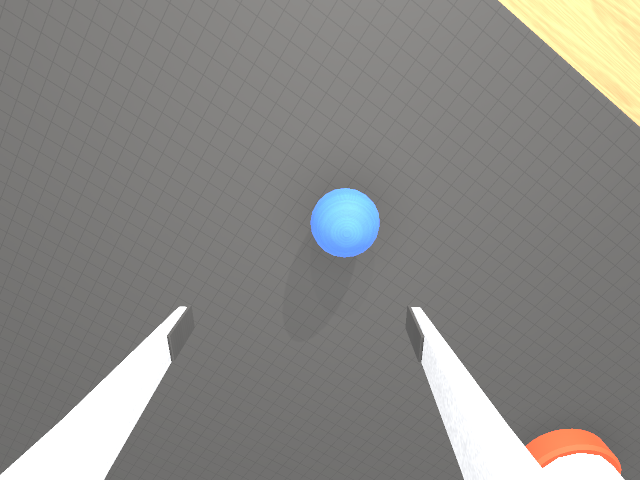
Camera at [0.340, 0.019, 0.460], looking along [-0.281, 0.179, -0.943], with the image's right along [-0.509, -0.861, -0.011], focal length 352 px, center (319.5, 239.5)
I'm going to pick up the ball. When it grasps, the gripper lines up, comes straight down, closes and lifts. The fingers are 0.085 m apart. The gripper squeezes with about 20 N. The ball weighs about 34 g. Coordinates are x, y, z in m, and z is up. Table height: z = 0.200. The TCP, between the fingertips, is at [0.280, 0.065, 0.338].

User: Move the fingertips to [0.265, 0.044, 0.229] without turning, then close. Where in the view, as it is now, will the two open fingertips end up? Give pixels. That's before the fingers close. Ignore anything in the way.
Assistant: [285, 234] and [408, 234]

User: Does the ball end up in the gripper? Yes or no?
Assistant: Yes
